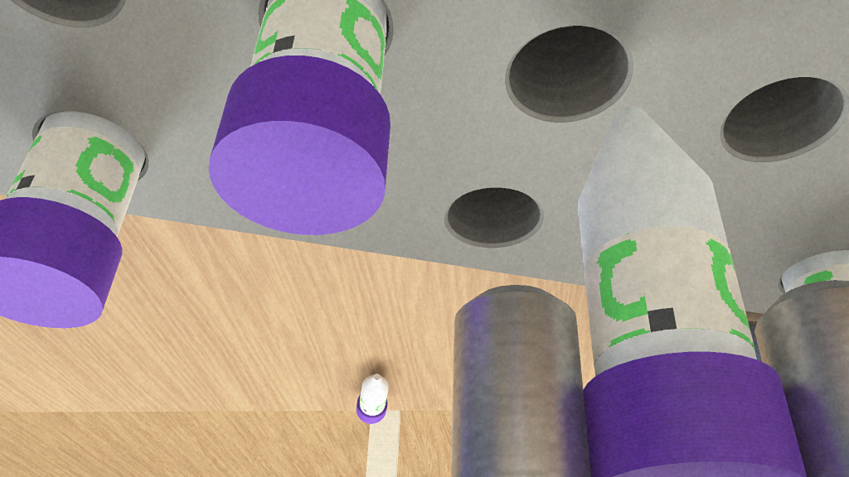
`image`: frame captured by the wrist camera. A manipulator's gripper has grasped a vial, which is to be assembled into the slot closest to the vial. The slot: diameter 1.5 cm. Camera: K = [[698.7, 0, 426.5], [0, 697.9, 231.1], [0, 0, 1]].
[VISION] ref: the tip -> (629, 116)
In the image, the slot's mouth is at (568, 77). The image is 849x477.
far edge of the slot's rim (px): (576, 118)
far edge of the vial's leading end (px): (630, 126)
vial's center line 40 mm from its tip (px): (687, 445)
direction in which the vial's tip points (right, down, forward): [0.04, -0.81, 0.58]
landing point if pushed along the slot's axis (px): (621, 75)
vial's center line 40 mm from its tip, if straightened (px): (696, 442)

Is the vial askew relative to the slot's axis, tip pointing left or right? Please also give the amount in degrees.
right, 1°

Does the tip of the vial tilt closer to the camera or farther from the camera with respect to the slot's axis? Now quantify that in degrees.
closer, 1°

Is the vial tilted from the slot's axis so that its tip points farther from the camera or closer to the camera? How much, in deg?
closer, 1°

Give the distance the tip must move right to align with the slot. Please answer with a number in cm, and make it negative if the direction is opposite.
-0.6

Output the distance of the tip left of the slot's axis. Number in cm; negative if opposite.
-0.6
